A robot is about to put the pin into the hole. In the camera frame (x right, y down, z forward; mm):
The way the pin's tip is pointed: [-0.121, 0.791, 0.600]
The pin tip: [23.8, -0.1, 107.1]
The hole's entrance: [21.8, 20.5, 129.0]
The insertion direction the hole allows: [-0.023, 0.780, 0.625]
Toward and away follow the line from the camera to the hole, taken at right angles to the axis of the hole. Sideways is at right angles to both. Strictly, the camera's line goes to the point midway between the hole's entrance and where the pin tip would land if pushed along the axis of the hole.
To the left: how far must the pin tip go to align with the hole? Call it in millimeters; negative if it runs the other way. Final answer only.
+2.4
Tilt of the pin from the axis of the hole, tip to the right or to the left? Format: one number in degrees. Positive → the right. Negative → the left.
-5
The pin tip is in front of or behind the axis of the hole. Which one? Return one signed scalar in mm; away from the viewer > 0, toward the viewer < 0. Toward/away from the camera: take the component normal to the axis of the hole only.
-3.7
